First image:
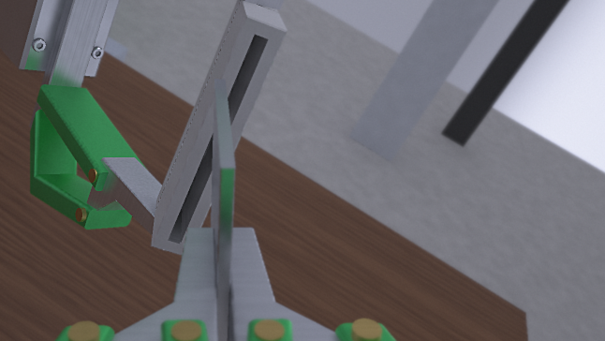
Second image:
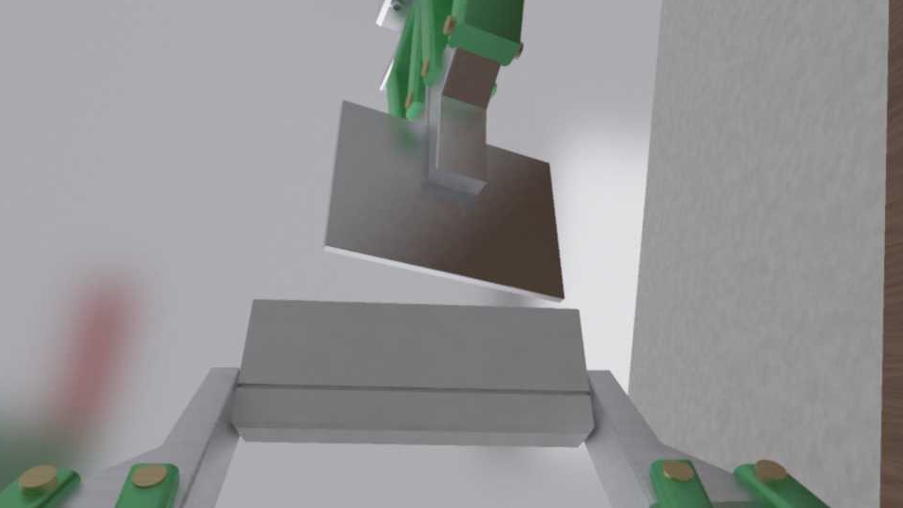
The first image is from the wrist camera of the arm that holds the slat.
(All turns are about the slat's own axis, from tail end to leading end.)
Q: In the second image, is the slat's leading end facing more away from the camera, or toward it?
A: toward
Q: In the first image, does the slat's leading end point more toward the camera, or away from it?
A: away
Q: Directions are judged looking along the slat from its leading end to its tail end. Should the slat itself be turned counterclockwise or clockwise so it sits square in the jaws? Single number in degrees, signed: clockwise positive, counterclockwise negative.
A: 0
